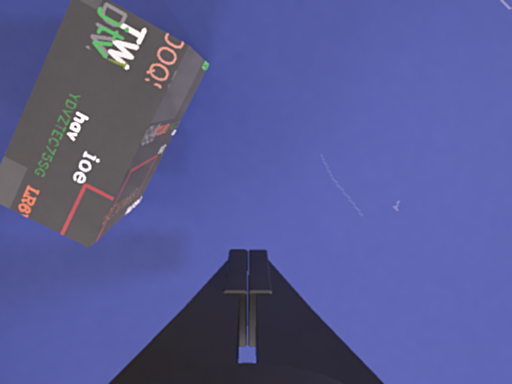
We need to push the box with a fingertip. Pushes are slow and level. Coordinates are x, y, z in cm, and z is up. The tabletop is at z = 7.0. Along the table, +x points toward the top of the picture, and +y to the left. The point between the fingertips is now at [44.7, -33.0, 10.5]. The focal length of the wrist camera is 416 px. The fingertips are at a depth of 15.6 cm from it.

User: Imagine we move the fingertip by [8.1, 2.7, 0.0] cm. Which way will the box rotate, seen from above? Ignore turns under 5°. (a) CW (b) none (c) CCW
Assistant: c
